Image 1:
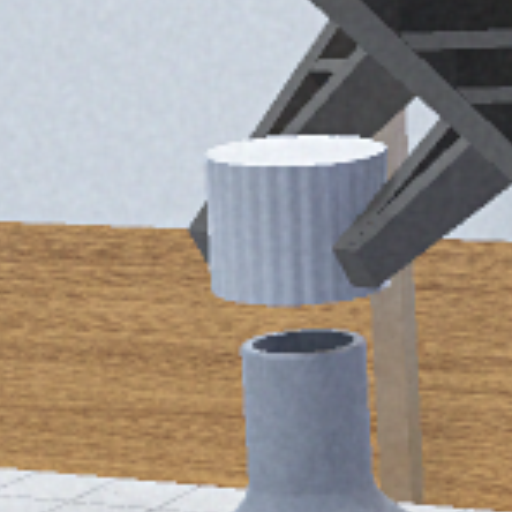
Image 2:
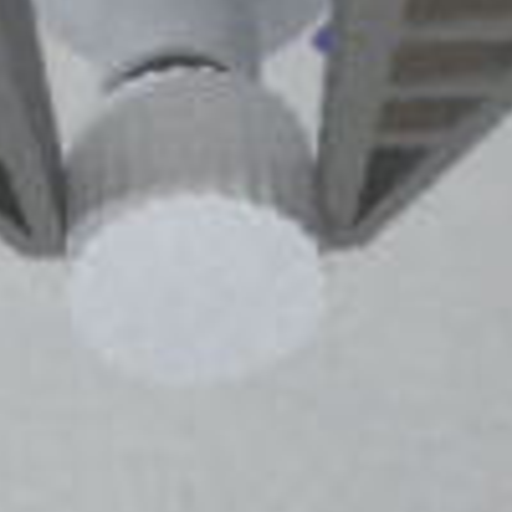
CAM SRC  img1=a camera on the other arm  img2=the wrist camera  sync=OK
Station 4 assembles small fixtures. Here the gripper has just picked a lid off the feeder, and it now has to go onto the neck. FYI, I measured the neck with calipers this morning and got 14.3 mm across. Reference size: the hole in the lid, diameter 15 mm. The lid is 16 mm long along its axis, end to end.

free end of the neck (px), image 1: [303, 341]
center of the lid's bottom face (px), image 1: [301, 284]
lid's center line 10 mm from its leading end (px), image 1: [298, 199]
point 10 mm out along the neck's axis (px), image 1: [298, 256]
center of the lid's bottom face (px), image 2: [189, 163]
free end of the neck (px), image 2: [179, 109]
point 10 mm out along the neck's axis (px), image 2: [180, 183]
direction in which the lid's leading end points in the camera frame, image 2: [-0.03, -0.66, 0.75]
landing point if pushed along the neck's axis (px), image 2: [188, 113]
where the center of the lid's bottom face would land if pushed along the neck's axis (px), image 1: [304, 343]
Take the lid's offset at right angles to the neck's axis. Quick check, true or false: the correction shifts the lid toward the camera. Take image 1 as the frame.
False
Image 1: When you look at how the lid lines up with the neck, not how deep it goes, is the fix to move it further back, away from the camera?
Yes
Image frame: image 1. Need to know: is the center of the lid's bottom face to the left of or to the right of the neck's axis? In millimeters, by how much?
0 mm
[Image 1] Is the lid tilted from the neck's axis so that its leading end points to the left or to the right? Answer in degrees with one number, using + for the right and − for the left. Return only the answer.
-1
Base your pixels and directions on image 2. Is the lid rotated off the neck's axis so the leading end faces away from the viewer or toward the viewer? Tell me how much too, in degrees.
toward, 1°
